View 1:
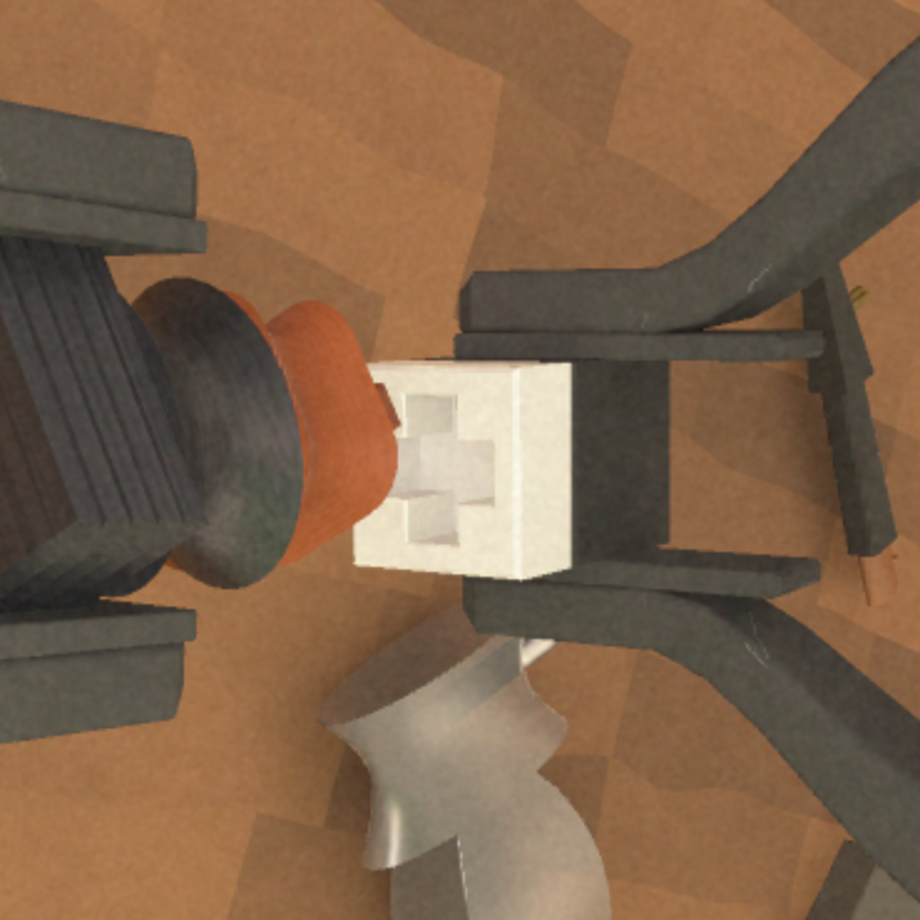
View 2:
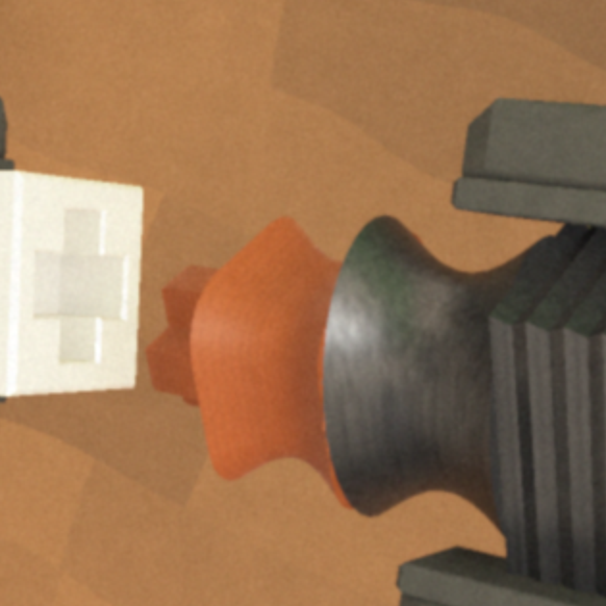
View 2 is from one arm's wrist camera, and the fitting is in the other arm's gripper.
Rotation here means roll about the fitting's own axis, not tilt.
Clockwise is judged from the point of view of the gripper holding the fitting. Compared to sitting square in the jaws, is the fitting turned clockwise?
no
